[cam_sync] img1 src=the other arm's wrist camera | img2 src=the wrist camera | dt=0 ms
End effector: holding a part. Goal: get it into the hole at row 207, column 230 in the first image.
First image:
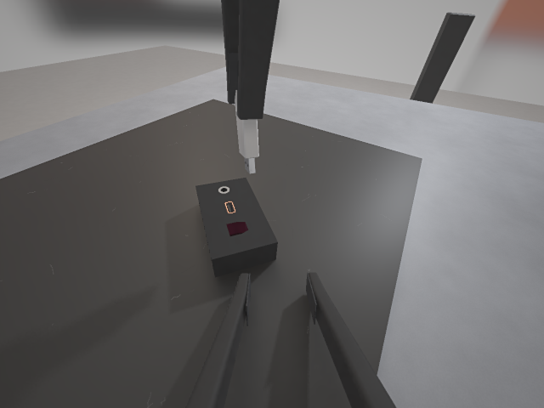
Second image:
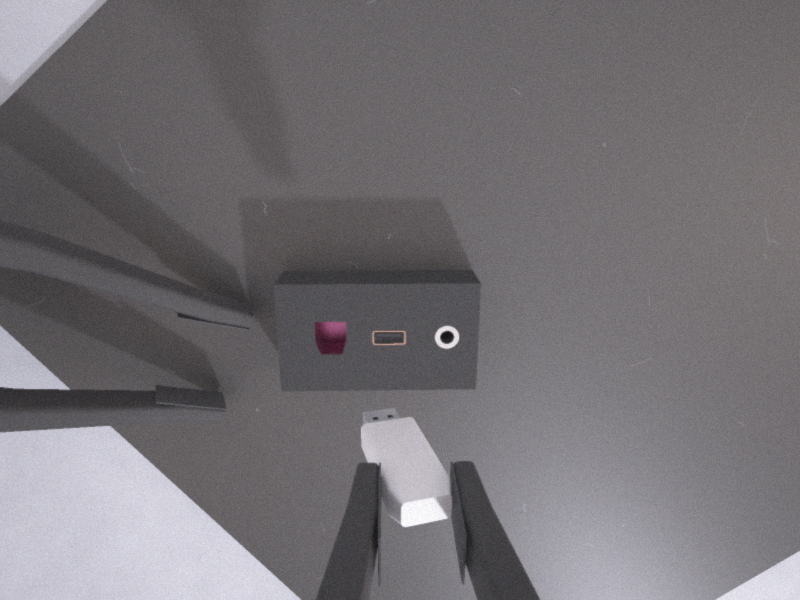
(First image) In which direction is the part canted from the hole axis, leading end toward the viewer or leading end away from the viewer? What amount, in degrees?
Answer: Toward, 15 deg
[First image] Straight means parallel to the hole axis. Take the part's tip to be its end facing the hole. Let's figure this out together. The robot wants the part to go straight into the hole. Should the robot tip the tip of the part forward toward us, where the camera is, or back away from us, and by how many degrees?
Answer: Back away from us, 15 degrees.
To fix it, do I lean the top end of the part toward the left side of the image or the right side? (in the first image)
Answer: Right side
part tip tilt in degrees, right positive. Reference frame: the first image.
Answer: 3
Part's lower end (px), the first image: (250, 171)
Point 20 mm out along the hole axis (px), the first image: (228, 188)
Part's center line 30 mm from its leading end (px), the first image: (247, 128)
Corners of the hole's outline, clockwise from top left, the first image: (225, 203), (231, 201), (235, 211), (228, 213)
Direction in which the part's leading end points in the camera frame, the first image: [0.03, 0.89, 0.46]
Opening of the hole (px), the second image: (389, 337)
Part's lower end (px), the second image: (378, 415)
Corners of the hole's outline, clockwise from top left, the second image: (373, 332), (404, 331), (404, 343), (373, 343)
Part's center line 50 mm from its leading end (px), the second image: (423, 503)
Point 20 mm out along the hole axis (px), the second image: (389, 357)
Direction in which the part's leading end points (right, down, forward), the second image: [-0.28, -0.30, 0.91]
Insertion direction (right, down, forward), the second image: [-0.03, -0.30, 0.95]
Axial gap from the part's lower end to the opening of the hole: 35 mm
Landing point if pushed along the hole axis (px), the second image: (379, 373)
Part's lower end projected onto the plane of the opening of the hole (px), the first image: (250, 206)
